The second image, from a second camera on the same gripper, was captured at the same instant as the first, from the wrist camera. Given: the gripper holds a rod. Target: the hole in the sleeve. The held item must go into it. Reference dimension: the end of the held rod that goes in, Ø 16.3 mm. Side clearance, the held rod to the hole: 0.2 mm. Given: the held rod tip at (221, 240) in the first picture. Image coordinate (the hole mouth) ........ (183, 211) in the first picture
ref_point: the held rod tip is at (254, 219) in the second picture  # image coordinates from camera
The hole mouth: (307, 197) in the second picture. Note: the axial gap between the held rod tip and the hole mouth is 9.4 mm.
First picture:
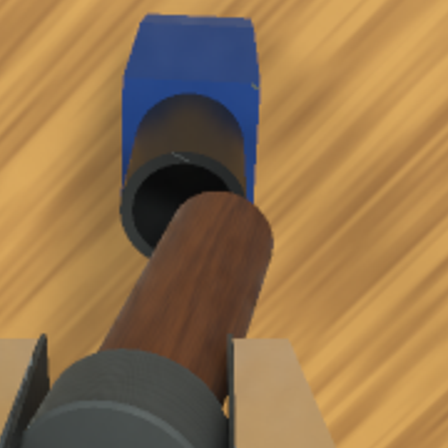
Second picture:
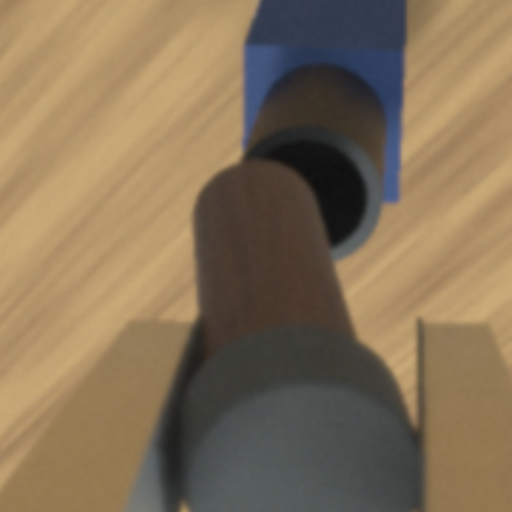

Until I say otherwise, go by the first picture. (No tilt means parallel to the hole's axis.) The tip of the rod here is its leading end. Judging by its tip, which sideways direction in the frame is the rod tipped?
Right

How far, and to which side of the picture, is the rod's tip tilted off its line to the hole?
10° to the right

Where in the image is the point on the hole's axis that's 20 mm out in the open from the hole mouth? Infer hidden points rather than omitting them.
(179, 267)

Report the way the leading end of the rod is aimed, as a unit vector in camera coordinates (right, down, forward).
[0.18, -0.35, 0.92]

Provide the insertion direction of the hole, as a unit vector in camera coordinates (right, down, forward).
[0.00, -0.36, 0.93]

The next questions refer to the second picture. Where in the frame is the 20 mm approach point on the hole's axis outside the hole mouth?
(294, 258)

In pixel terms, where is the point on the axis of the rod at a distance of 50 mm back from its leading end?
(292, 422)

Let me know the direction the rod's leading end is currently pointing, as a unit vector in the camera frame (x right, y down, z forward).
[-0.18, -0.30, 0.94]

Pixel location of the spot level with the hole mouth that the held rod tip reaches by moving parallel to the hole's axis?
(262, 192)

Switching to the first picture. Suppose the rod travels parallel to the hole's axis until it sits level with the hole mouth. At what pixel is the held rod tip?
(221, 215)

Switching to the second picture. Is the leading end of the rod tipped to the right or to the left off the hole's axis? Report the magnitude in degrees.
left, 10°

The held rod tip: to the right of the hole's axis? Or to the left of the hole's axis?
left
